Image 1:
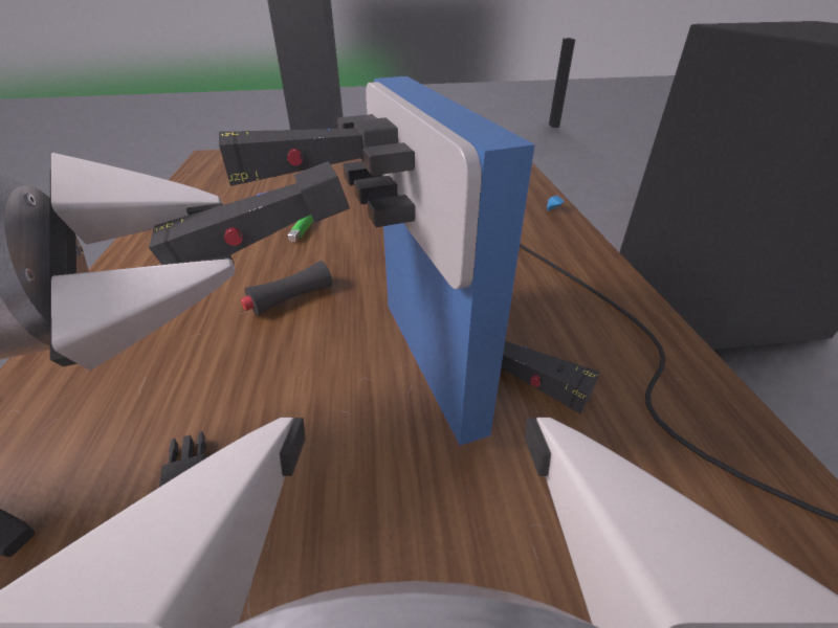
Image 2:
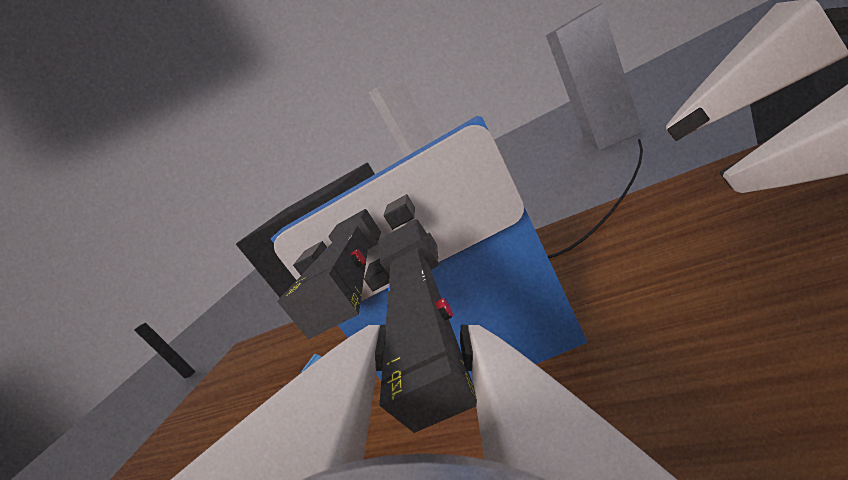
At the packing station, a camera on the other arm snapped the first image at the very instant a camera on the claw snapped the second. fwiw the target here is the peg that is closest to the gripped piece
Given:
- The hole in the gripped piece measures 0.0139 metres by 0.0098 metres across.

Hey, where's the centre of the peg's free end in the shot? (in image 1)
(366, 161)
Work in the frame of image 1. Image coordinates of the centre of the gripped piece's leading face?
(339, 184)
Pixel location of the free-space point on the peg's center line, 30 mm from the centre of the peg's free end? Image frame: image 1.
(300, 170)
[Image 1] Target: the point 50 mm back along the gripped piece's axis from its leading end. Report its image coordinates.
(235, 225)
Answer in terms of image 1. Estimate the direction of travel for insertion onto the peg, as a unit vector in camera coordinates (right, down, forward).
[0.94, -0.21, 0.26]
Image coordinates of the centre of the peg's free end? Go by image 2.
(398, 217)
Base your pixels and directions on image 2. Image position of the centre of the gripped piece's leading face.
(406, 241)
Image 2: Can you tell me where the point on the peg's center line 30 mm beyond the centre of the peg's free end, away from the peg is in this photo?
(394, 239)
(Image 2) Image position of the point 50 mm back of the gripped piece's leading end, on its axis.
(418, 319)
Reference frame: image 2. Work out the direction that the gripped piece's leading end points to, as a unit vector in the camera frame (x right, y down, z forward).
[-0.13, -0.55, 0.83]
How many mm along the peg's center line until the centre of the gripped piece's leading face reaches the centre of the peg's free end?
13.7 mm
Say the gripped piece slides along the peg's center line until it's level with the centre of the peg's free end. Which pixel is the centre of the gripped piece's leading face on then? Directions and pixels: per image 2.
(407, 231)
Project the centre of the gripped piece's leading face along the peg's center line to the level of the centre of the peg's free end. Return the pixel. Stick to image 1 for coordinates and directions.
(368, 180)
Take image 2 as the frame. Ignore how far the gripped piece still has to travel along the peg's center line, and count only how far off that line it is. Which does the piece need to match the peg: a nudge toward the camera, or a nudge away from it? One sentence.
It needs a nudge toward the camera.
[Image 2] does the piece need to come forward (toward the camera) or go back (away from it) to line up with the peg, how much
forward, 6.7 mm
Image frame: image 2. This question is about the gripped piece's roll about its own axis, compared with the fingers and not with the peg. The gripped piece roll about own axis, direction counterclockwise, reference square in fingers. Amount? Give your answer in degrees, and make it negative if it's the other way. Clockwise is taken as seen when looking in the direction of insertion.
29
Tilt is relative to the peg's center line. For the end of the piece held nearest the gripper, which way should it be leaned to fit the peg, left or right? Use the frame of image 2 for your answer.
left
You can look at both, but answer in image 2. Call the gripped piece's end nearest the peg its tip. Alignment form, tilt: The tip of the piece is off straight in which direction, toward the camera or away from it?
The tip is off straight by 10° toward the camera.
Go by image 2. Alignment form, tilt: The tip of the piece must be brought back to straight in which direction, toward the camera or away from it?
The tip must be brought back 10° away from the camera.
